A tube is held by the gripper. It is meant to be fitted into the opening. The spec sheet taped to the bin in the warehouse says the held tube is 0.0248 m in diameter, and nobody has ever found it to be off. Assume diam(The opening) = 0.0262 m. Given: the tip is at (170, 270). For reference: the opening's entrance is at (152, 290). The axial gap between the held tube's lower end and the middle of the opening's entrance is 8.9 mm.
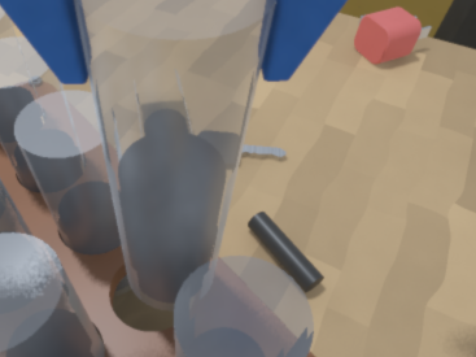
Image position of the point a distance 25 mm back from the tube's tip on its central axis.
(171, 223)

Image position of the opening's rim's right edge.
(194, 285)

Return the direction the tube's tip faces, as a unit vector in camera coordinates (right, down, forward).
[-0.03, 0.54, 0.84]

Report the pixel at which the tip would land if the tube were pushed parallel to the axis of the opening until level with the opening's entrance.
(171, 284)

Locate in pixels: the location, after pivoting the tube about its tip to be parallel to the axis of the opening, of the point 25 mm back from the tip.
(168, 221)

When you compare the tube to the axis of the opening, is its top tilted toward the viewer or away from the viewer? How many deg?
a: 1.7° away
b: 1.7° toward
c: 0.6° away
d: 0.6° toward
b

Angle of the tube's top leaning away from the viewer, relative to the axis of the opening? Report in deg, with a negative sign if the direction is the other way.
-1.7

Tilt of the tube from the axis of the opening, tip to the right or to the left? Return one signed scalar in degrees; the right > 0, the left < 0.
-1.7

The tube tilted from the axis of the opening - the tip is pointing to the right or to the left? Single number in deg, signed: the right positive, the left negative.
-1.7

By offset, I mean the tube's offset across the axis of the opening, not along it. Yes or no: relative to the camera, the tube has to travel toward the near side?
Yes

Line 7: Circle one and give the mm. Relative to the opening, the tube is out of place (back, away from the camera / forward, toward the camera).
Back, away from the camera, 1 mm

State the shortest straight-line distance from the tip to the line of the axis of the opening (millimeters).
6
